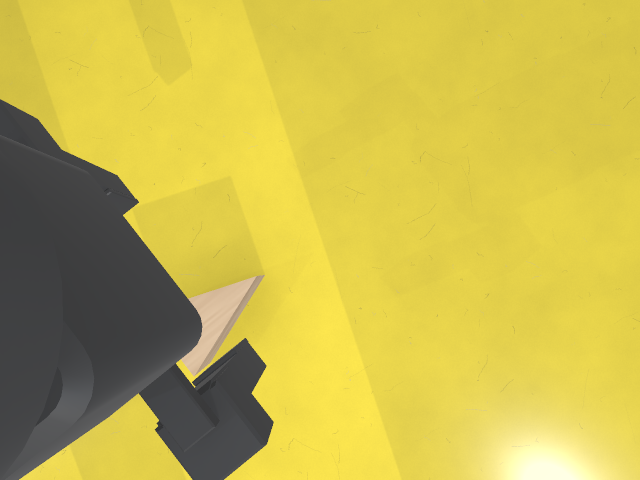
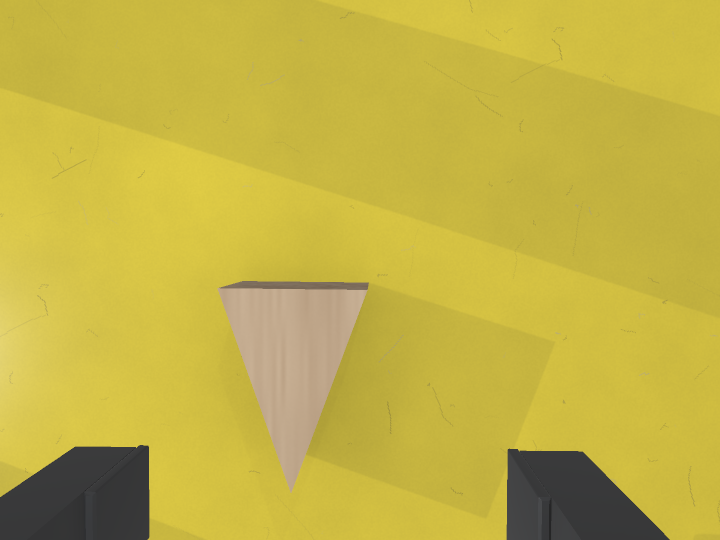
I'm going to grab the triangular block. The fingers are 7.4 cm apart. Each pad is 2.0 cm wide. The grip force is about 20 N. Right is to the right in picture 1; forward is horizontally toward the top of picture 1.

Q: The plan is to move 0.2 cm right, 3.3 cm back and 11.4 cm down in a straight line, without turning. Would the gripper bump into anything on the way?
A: Yes
